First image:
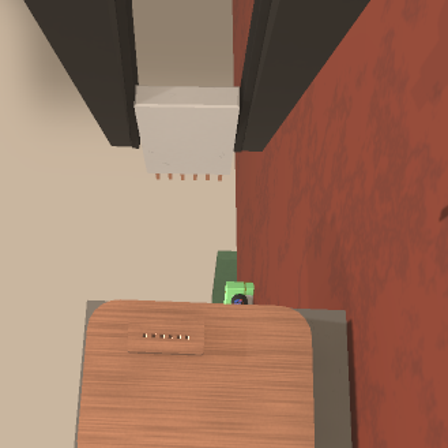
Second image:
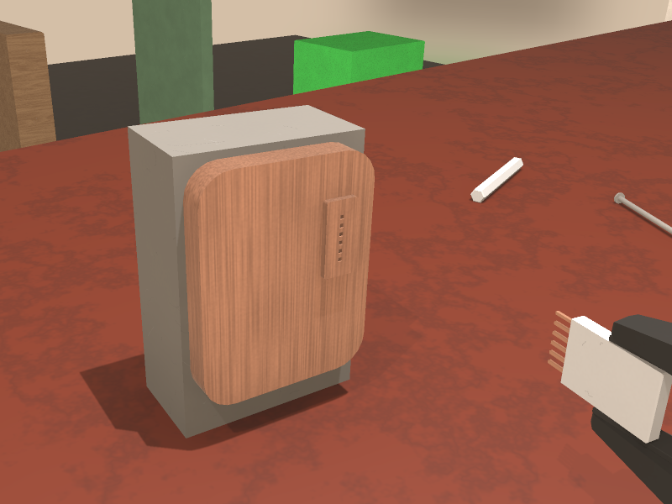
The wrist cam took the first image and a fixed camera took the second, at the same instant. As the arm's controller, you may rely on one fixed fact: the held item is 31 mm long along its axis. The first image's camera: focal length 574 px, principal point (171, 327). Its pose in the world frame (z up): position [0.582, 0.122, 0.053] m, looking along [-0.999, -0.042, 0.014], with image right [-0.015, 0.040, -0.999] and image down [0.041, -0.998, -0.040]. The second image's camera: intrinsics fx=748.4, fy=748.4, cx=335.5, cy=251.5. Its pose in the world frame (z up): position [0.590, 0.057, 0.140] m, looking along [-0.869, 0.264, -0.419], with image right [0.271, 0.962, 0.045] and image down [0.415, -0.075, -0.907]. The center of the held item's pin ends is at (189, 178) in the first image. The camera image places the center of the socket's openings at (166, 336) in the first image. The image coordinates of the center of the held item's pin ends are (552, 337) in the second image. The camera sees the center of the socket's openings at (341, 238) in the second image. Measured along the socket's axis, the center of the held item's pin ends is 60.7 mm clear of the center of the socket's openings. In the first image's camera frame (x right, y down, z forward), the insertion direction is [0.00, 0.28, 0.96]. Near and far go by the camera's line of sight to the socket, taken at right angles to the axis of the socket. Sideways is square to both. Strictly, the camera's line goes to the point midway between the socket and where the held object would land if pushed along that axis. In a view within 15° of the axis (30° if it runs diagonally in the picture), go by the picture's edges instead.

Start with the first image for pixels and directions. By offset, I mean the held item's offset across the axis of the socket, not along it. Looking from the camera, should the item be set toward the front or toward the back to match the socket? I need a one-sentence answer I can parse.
It should be set toward the front.
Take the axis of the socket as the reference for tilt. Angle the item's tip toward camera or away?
toward
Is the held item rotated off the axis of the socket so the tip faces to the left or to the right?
right
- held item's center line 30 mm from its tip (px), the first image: (187, 97)
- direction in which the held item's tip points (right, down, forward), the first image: [0.04, 0.16, 0.99]
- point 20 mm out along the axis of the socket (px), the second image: (386, 266)
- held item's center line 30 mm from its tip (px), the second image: (659, 406)
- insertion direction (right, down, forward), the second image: [-0.56, -0.37, 0.74]
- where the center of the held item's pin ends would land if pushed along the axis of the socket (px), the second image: (389, 241)
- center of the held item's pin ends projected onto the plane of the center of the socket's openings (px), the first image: (183, 283)
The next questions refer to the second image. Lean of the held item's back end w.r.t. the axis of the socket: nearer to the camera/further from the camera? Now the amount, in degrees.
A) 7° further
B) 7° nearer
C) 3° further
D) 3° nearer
B
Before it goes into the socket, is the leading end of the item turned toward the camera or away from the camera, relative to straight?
away
